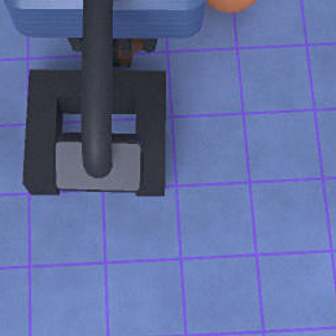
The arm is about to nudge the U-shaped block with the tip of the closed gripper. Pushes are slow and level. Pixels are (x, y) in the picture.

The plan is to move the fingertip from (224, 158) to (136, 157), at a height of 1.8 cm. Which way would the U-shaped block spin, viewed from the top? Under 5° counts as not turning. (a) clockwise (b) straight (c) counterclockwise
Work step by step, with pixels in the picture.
In the picture, it goes mostly left.
The center of mass is at (97, 123).
The push's line passes below the center of mass.
Pushing left, below the center of mass, turns it clockwise.
Answer: a
